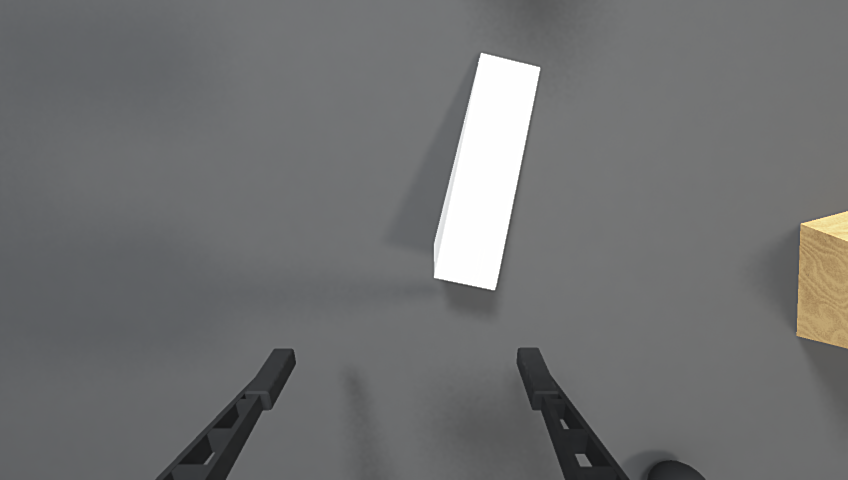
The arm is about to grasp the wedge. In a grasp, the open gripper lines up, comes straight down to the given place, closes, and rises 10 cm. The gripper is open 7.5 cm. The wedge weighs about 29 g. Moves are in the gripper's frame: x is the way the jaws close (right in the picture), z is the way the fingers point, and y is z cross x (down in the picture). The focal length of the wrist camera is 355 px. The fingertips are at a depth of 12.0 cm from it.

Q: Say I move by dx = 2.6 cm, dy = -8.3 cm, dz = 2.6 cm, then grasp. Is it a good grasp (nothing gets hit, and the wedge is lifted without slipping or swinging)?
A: No

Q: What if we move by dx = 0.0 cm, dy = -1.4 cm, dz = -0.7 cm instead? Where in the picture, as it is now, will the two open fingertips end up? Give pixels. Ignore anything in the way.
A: (281, 332) and (524, 331)

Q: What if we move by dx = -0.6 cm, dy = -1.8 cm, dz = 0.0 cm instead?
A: (270, 311) and (502, 309)

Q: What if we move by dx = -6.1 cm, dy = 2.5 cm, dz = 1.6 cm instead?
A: (172, 381) and (353, 381)
